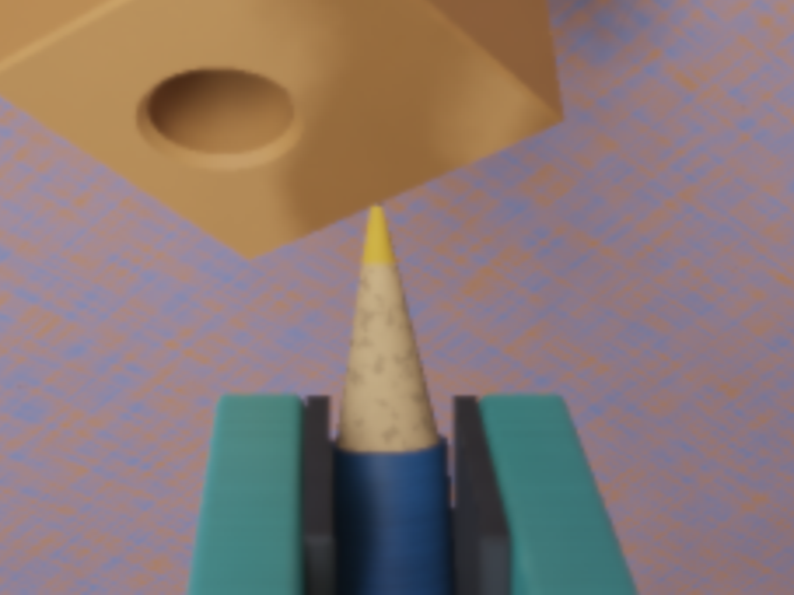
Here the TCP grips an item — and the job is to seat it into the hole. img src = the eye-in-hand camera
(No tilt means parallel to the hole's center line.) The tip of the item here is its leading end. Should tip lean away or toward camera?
away

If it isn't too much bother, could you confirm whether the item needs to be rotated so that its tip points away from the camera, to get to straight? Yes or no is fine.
Yes

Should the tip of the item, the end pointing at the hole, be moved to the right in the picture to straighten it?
Yes

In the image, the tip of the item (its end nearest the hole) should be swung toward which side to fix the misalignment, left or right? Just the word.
right
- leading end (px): [376, 205]
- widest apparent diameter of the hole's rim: 147 px
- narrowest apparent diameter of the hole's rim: 88 px
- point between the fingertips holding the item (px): [391, 516]
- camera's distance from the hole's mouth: 16.0 cm
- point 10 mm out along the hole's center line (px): [215, 206]
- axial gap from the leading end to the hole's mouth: 8 mm
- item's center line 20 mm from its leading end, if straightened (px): [383, 402]
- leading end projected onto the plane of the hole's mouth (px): [374, 137]
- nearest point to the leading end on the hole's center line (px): [216, 189]
